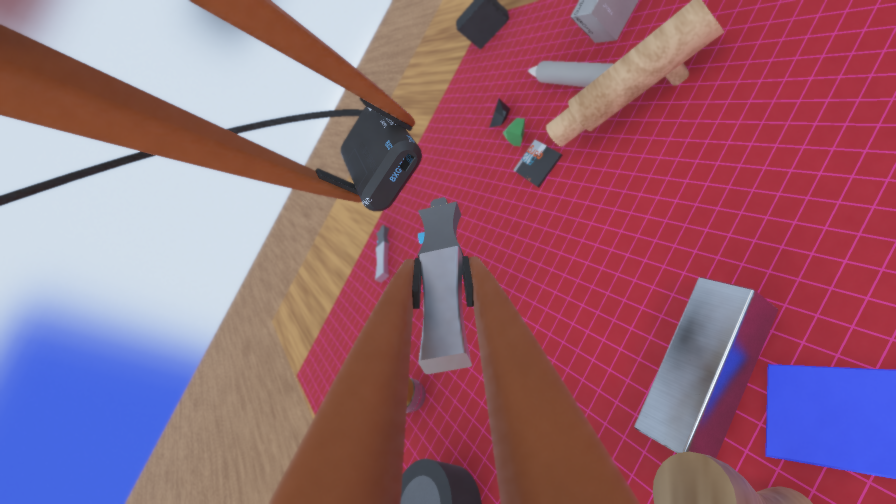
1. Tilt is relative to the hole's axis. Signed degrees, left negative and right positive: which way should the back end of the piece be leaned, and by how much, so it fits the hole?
+17°

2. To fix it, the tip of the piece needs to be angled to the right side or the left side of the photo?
It needs to be angled to the left side.

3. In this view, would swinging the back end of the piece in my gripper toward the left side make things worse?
Yes

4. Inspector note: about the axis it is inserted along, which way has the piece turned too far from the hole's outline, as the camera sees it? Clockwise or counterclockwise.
clockwise

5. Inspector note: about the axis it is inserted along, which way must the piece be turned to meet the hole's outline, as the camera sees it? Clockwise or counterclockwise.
counterclockwise

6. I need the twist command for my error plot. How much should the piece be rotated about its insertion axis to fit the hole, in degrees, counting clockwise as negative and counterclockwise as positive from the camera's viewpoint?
35°

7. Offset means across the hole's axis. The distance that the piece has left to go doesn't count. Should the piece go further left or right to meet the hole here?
left

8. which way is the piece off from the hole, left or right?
right

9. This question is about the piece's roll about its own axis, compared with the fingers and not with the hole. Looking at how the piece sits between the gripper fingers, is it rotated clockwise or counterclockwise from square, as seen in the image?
Counterclockwise

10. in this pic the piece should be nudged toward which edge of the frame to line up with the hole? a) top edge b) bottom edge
a

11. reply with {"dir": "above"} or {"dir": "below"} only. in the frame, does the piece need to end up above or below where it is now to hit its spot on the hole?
{"dir": "above"}

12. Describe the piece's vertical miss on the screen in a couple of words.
Too far down

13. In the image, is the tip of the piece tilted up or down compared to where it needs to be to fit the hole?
up

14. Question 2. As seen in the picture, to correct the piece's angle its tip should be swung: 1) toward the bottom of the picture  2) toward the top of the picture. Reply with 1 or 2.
1
